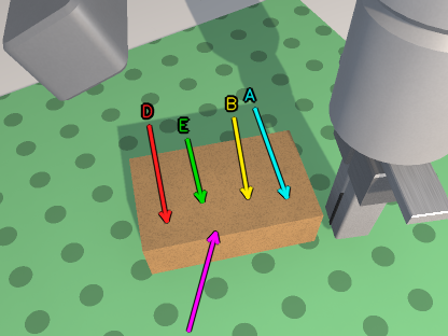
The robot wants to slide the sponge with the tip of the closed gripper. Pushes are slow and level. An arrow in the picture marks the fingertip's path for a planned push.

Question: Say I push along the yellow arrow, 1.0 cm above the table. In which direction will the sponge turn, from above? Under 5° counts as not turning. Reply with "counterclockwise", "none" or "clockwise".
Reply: clockwise
